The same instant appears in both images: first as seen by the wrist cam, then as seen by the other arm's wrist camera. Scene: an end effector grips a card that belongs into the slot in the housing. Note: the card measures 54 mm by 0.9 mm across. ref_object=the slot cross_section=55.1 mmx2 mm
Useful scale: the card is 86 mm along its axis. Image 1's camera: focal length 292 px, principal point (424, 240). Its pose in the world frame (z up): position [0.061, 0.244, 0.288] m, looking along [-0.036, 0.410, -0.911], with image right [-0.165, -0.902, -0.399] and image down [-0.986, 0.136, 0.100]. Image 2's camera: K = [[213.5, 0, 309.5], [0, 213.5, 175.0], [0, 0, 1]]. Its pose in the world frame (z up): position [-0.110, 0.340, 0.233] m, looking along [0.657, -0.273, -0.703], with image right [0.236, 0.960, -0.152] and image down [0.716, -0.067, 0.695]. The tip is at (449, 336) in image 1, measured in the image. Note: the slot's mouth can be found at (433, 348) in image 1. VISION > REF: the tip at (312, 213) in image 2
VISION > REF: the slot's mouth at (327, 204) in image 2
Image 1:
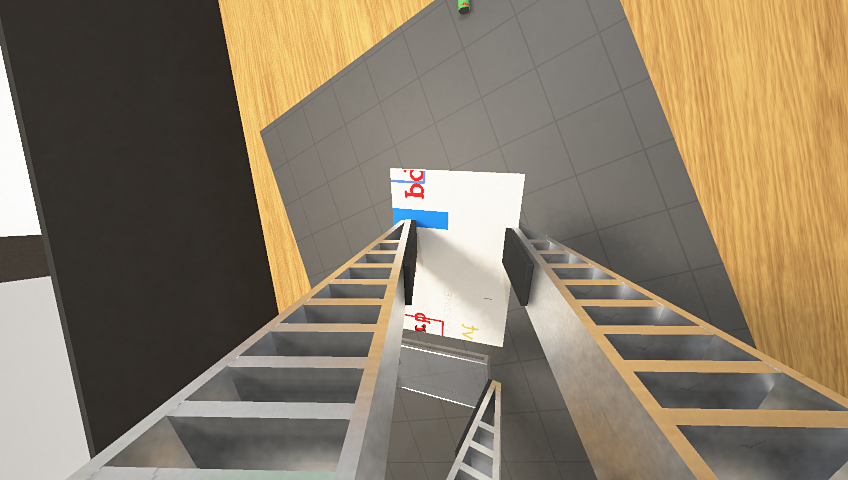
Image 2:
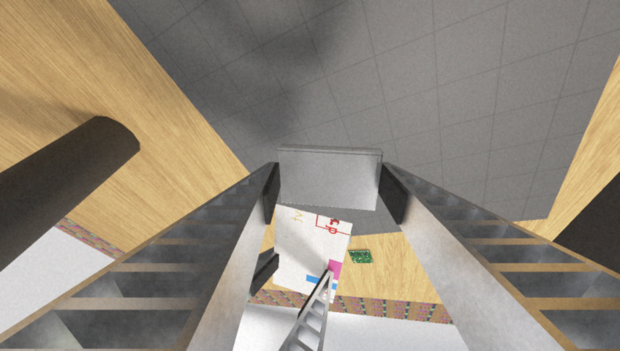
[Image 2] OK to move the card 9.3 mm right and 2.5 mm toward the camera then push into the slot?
Not yet. Tilt the card's rear end 6° right and 3° toward the camera, pivoting on its tip. Roll it 6° clockwise, as seen from its rear end. Then make that move, and slide it straight in.

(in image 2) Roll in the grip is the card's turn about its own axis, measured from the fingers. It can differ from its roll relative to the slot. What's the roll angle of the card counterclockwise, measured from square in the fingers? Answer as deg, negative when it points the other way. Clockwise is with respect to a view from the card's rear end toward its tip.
-14

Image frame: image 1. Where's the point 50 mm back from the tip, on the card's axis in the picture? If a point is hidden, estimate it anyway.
(451, 251)

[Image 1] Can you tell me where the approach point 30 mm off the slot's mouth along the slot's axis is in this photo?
(426, 303)

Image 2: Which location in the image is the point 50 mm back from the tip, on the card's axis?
(305, 263)

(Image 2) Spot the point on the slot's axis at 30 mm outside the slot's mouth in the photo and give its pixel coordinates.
(325, 240)

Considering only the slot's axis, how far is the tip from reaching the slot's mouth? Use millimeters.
9.0 mm

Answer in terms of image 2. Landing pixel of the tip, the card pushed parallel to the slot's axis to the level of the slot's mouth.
(312, 201)

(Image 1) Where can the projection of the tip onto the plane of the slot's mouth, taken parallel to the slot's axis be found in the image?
(450, 349)

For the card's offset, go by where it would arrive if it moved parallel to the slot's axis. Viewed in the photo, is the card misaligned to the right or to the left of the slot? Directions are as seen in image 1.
Right

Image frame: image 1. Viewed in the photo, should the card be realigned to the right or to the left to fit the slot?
Left
